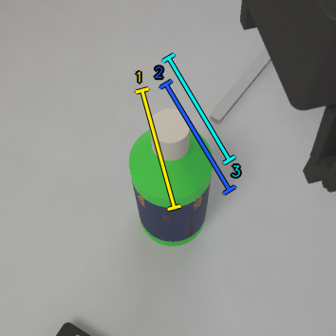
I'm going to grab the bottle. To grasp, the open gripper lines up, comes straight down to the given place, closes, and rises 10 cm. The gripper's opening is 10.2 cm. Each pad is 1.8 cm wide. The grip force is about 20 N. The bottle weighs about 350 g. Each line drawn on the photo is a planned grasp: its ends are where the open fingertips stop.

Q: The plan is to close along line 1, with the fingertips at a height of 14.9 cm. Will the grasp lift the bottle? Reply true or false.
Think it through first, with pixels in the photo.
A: Open fingertips: [142, 90] and [174, 207]
Way in: clear.
The fingers overlap it by 2.7 cm from their tips.
Width at the pads: 2.7 cm
Once gripped, the pads press on it about 5° from head-on.
Weight: about 350 g
Center of mass: [171, 186], 0.8 cm horizontally from the middle of where it's gripped
The pads can hold that.
Answer: true
